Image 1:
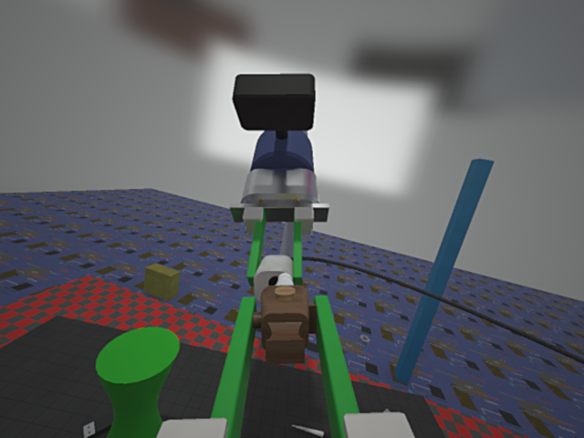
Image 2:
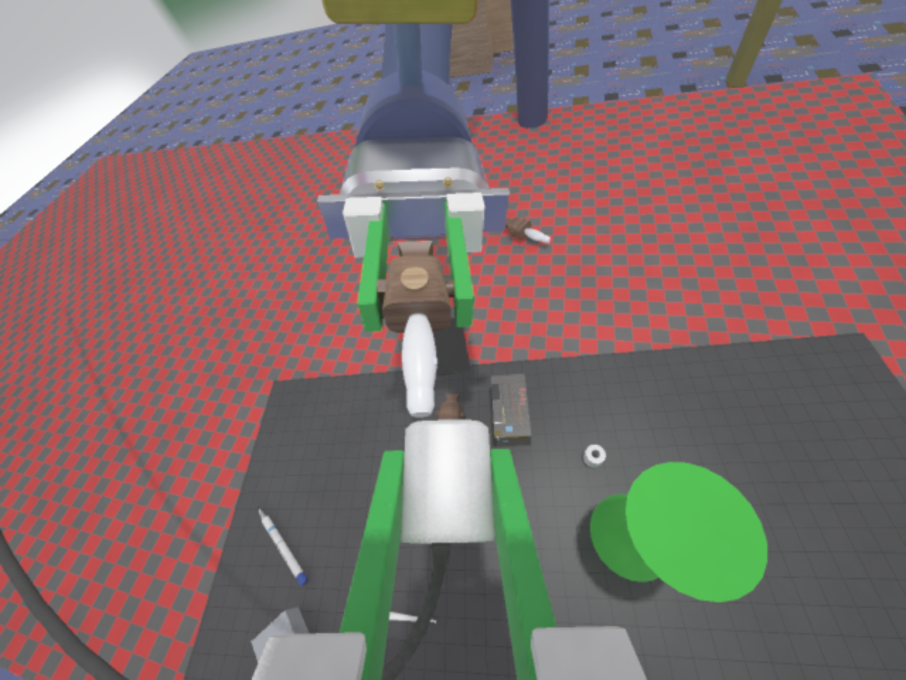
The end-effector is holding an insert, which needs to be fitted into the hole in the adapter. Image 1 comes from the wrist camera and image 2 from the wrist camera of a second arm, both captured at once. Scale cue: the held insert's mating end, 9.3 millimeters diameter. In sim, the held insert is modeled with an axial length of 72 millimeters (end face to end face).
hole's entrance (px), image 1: (275, 283)
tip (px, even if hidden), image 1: (284, 277)
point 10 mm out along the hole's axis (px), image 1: (274, 289)
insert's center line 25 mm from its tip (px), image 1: (284, 294)
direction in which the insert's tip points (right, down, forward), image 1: [-0.03, -0.13, 0.99]
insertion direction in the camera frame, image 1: [0.02, -0.13, 0.99]
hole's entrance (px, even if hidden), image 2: (441, 426)
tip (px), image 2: (421, 414)
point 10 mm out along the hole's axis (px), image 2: (441, 398)
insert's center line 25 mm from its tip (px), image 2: (418, 348)
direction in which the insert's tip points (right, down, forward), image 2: [0.07, 0.89, -0.45]
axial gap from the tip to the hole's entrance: 3.0 mm
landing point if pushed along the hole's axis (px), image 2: (420, 423)
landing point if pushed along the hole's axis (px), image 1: (285, 276)
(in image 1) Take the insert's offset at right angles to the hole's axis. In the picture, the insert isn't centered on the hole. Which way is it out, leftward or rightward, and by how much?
Rightward, 5.6 mm
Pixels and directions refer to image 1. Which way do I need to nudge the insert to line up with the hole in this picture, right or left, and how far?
Left, 5.6 mm
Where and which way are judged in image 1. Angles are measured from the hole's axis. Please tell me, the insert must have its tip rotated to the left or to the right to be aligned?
To the right.
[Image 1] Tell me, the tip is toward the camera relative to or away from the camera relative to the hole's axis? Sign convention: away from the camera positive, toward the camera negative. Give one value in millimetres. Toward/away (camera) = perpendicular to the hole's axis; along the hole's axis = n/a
-6.4
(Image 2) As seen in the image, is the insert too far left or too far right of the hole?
Too far left
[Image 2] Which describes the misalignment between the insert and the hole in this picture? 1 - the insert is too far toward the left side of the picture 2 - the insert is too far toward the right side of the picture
1
